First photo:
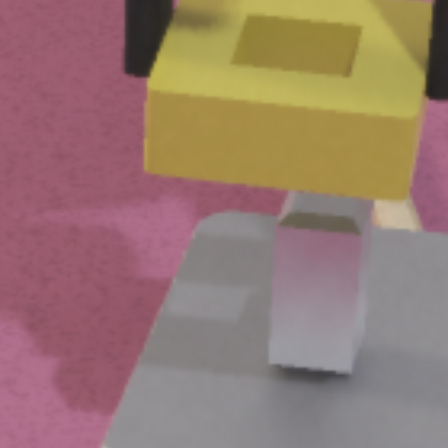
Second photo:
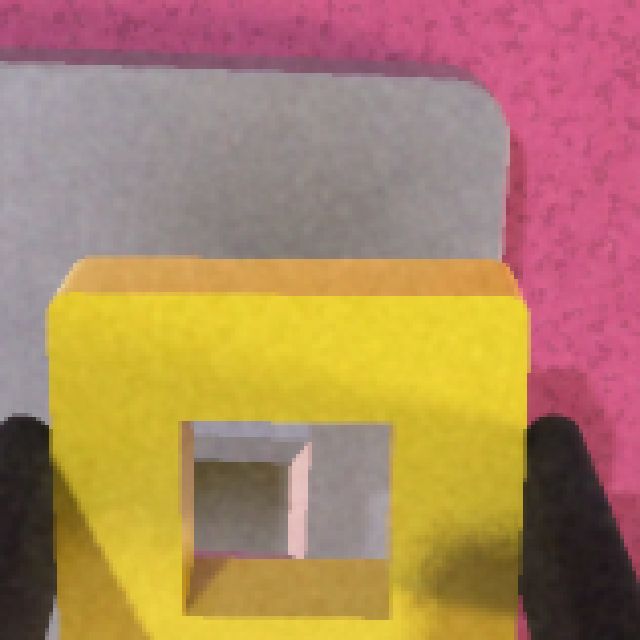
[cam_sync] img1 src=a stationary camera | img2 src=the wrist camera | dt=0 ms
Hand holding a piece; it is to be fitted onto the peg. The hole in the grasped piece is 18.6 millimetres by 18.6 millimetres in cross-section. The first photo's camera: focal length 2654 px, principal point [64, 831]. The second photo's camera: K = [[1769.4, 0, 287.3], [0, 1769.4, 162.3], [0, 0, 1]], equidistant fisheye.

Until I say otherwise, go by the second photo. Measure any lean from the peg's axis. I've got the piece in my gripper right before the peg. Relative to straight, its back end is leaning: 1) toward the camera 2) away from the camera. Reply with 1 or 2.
1

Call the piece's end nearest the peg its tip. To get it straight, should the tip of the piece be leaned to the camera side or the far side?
Lean it 2° to the camera side.

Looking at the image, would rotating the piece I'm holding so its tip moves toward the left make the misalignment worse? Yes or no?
No

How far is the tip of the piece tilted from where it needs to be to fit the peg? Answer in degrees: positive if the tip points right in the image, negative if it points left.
+2°

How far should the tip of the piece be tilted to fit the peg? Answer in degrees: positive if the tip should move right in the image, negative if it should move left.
-2°

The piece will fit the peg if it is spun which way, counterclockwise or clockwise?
clockwise

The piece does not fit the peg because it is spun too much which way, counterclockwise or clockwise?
counterclockwise

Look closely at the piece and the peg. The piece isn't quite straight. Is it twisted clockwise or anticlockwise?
anticlockwise

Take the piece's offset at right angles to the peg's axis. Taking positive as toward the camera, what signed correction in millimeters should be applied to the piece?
-11 mm

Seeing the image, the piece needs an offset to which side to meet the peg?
The left

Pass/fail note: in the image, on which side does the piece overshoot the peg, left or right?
Right
